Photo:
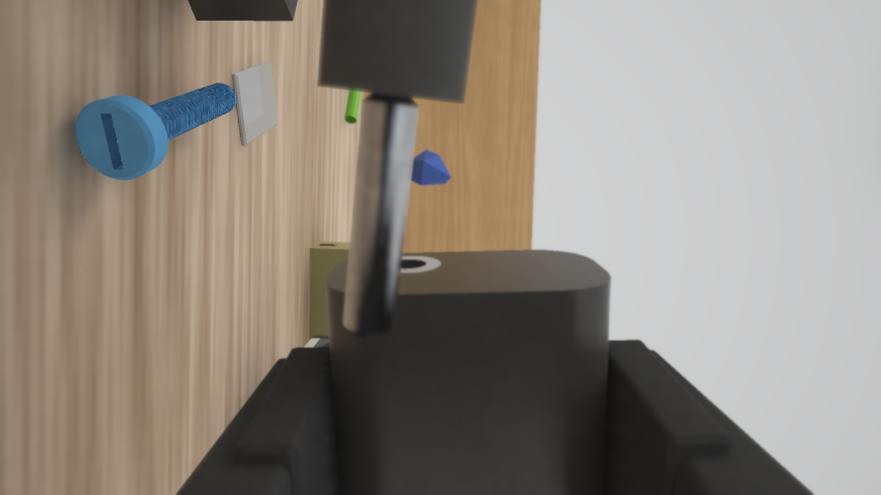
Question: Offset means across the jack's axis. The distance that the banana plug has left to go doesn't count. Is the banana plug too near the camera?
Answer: Yes
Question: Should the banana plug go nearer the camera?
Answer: No
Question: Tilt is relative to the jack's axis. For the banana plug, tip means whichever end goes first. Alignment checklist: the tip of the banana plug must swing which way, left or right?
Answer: right
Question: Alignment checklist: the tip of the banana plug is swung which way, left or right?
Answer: left
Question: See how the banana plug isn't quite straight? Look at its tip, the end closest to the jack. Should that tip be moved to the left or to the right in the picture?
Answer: Right
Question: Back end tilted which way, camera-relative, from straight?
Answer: Toward the camera.
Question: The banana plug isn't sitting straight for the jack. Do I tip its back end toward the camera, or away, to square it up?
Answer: Away
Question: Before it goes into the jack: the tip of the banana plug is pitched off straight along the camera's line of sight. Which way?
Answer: Away from the lens
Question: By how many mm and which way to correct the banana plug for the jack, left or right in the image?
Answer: 3.9 mm right
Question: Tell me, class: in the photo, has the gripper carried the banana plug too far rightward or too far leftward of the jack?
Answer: It has carried it too far leftward.
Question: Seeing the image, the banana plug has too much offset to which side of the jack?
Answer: The left
